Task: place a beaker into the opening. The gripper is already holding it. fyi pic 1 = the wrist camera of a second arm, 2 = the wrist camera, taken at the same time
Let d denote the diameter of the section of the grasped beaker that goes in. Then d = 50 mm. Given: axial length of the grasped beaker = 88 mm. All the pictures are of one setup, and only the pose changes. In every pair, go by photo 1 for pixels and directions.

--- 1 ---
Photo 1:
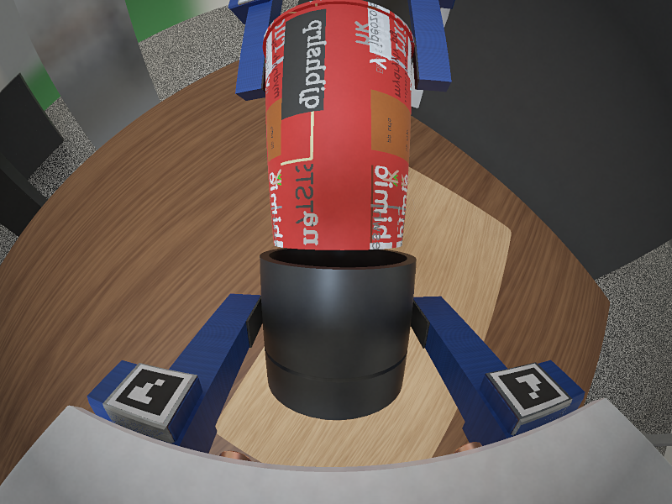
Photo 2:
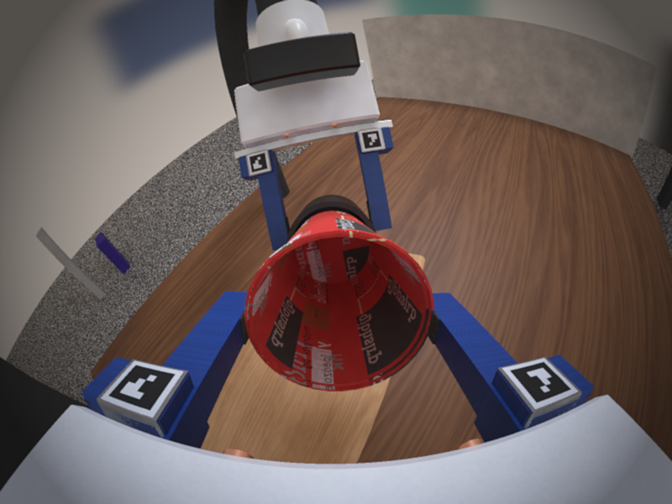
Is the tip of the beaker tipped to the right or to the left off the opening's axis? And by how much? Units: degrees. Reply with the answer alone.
right, 1°
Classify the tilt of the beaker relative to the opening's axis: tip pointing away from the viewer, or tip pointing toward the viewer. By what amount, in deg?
toward, 2°
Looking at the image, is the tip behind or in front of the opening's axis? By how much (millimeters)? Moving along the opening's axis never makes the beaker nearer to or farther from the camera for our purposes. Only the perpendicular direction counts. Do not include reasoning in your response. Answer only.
behind, 0.2 mm
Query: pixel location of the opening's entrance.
(338, 254)
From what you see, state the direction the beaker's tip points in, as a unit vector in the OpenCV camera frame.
[0.00, 0.99, 0.10]

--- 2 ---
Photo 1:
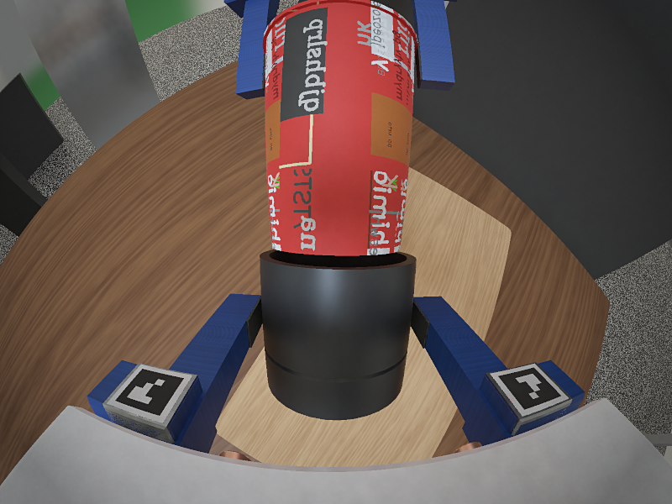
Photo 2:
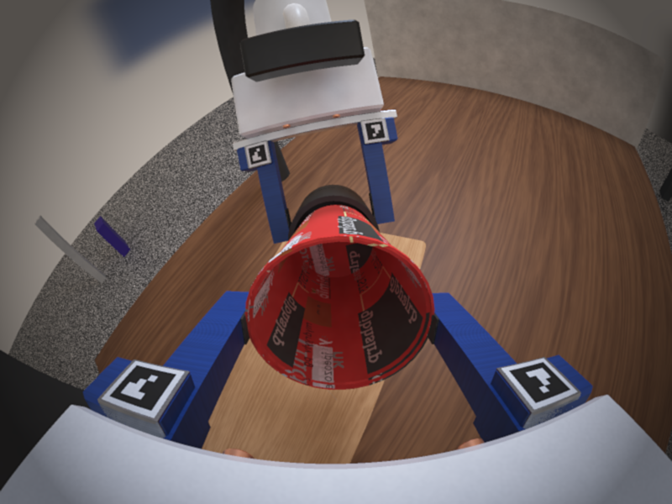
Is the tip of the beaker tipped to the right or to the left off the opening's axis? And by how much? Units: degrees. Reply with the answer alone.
0°
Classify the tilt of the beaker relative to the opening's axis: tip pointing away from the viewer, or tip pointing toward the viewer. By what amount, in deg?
0°
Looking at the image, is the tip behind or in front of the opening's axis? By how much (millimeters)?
behind, 0.1 mm
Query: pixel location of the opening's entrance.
(338, 254)
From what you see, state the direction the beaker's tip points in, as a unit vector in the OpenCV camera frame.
[-0.02, 0.99, 0.13]

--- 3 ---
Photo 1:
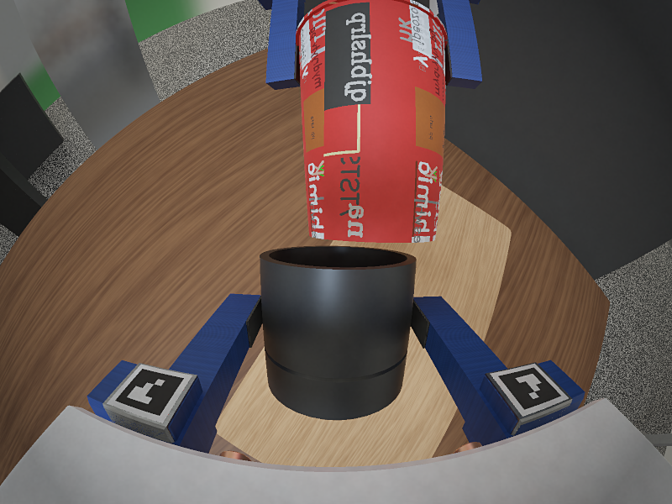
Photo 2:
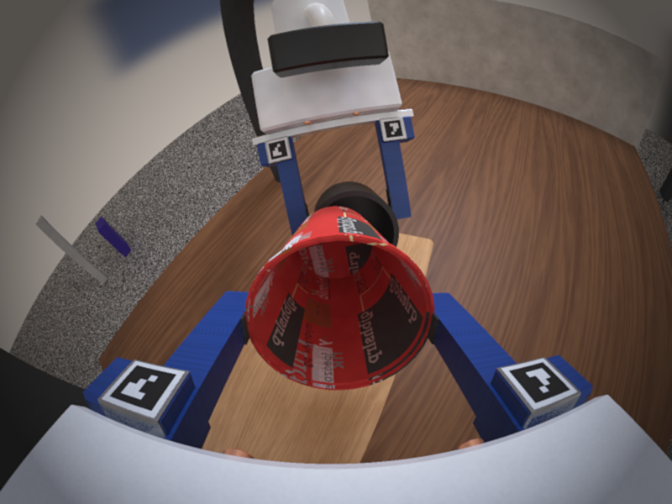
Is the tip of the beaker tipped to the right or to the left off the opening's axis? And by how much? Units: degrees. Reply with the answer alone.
0°
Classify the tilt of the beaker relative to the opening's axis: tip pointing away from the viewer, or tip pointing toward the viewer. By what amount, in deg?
0°
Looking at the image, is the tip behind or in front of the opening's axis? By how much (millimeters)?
behind, 2.1 mm
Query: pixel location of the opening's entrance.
(338, 254)
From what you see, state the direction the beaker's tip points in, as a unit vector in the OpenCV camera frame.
[-0.02, 0.99, 0.14]

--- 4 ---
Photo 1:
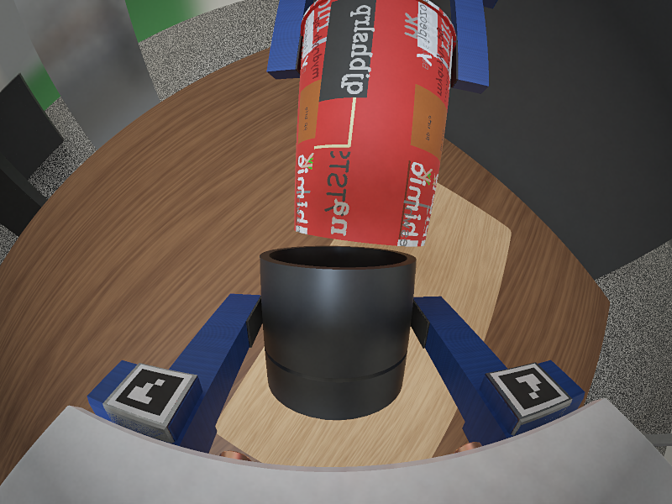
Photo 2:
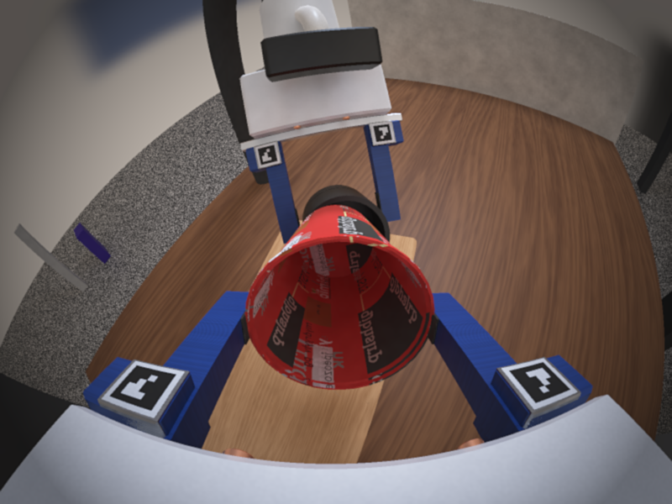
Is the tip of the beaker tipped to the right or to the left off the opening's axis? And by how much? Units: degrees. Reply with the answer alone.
left, 5°
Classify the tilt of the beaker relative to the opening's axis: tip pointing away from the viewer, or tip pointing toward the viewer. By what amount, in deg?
away, 1°
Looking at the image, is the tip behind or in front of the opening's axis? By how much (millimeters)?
in front, 1.8 mm
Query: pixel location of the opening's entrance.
(338, 254)
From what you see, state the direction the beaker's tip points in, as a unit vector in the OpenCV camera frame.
[-0.11, 0.98, 0.15]
